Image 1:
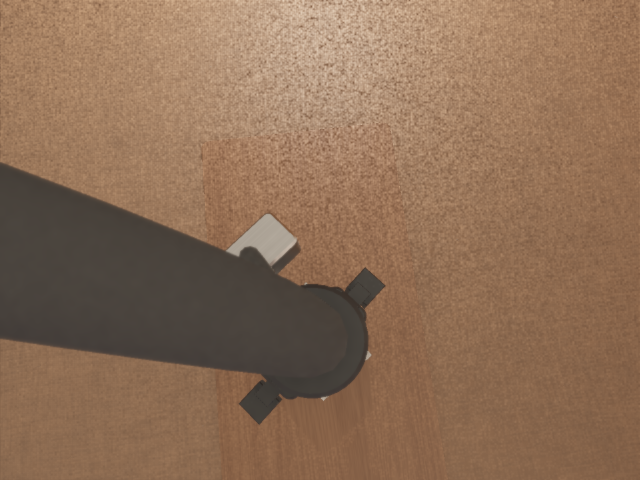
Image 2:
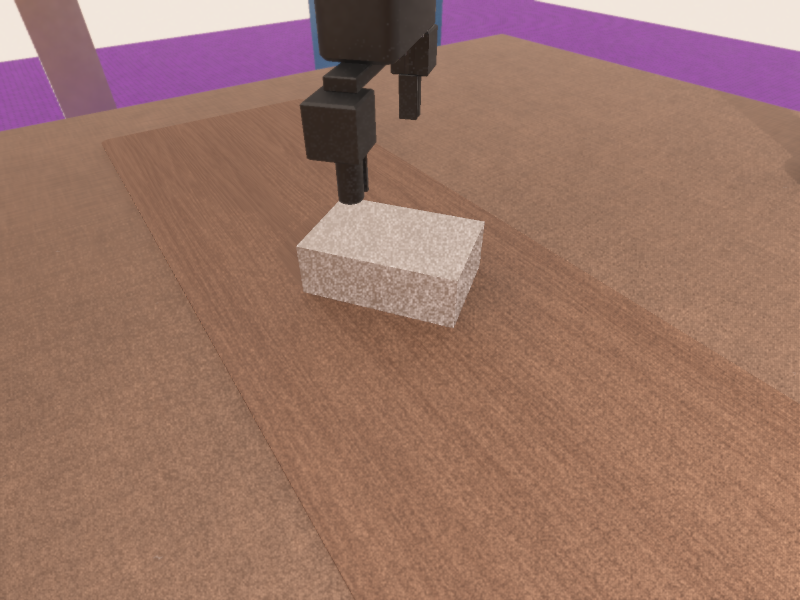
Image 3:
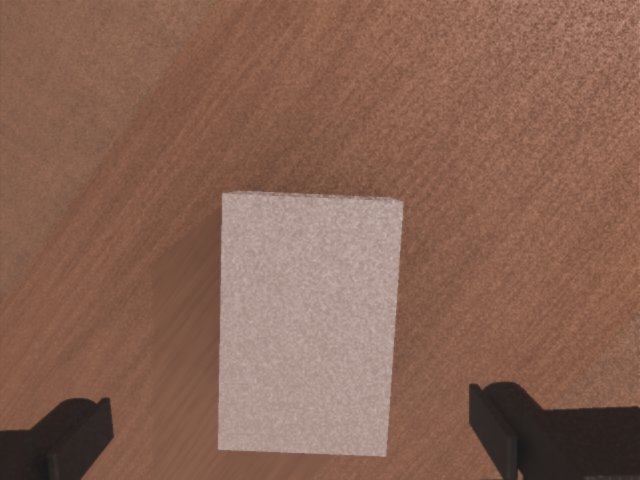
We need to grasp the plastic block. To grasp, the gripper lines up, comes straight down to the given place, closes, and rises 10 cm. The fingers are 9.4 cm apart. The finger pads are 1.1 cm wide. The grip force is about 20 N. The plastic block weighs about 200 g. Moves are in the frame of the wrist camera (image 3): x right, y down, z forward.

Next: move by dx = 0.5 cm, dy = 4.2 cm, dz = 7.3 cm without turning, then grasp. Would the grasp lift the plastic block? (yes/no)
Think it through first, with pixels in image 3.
Open fingertips: (202, 451) and (426, 443)
Their height above the table: 1.9 cm
Way in: clear.
The fingers overlap it by 1.5 cm from their tips.
They meet a corner or a slope.
That's too steep for friction to hold.
Answer: no
